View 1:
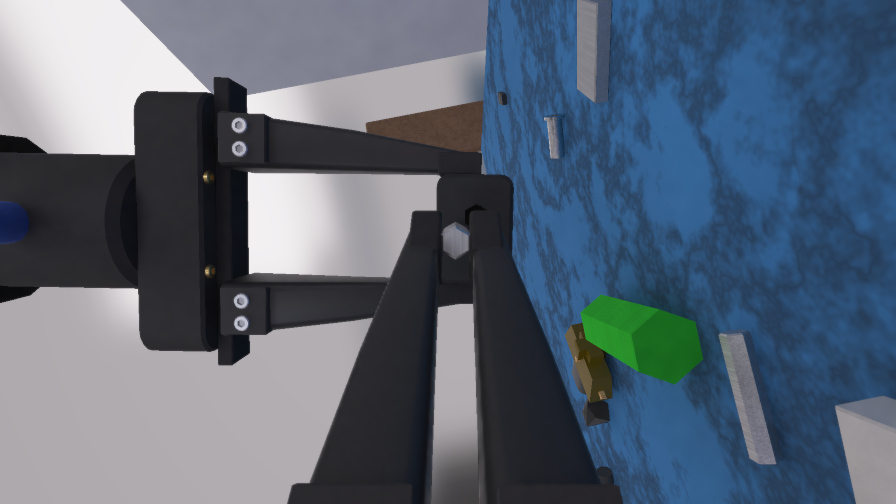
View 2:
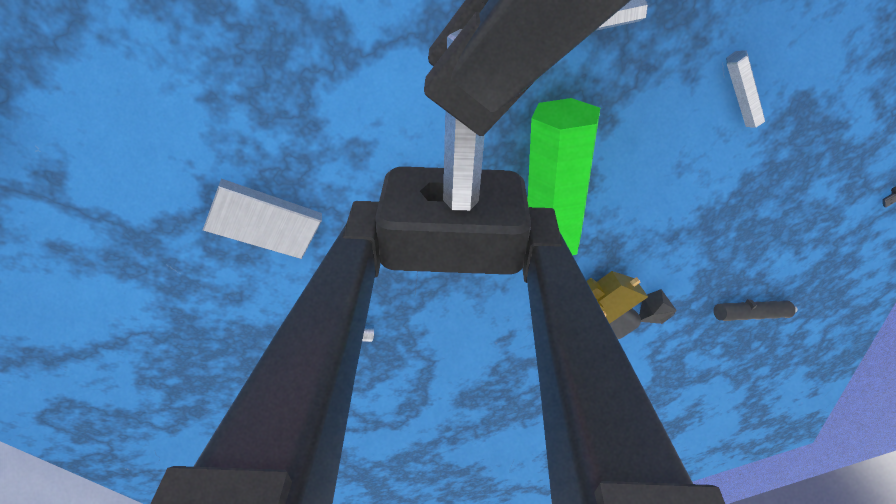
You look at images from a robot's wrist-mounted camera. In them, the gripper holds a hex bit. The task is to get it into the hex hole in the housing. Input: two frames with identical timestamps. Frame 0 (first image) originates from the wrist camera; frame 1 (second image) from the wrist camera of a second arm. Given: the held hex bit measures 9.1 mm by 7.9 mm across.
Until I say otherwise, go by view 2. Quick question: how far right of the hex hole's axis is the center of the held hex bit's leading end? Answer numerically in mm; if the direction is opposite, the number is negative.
6.2
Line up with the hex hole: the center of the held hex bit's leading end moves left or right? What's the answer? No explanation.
Left
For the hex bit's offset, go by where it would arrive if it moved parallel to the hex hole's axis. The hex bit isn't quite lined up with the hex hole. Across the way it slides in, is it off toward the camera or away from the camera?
toward
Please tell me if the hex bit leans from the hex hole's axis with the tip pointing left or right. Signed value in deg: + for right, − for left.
-0.4
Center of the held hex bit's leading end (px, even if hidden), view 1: x=455, y=234
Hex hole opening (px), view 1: x=476, y=217
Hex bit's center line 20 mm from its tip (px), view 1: x=455, y=237
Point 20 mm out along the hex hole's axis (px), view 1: x=478, y=217
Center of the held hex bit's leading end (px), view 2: x=460, y=202
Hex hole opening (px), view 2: x=437, y=191
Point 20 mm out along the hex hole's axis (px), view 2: x=438, y=124
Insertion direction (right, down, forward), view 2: [-0.03, 0.74, 0.67]
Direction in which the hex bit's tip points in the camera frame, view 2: [-0.04, 0.75, 0.66]
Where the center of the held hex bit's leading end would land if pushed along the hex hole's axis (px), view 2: x=460, y=209
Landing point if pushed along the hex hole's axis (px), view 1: x=455, y=234
